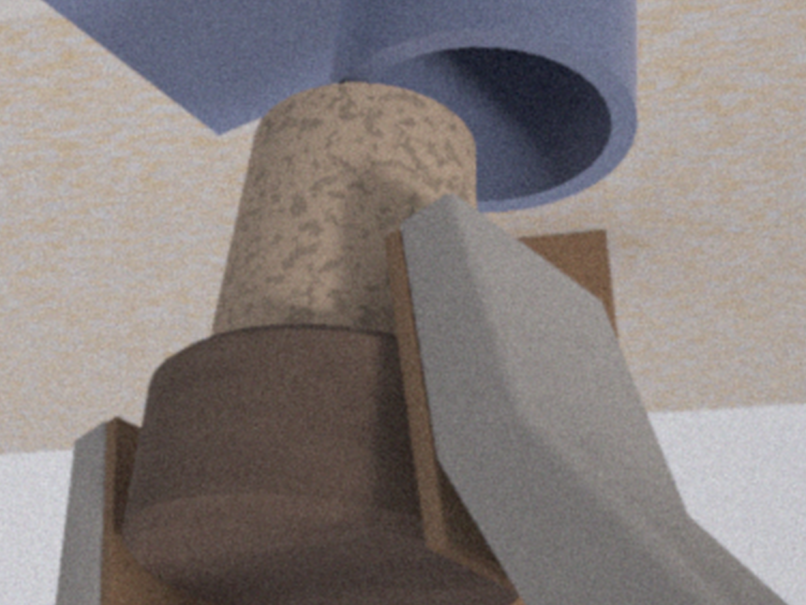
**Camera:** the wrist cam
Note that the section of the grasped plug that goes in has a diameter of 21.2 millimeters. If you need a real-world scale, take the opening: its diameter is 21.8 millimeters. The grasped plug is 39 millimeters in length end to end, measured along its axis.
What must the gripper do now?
Shift the grasped plug 9.4 mm right and 1.9 mm toward the camera. Then push it straight in.
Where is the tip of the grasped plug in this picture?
(363, 152)
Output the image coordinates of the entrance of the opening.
(476, 130)
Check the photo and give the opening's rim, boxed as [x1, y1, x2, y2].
[347, 46, 611, 200]
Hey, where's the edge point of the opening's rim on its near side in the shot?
(488, 46)
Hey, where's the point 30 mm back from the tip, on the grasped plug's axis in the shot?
(328, 471)
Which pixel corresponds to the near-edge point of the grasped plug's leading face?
(364, 83)
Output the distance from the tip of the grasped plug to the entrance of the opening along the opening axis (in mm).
1.5 mm
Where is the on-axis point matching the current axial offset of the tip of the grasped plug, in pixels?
(475, 145)
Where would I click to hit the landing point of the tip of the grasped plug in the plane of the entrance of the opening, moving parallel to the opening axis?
(364, 137)
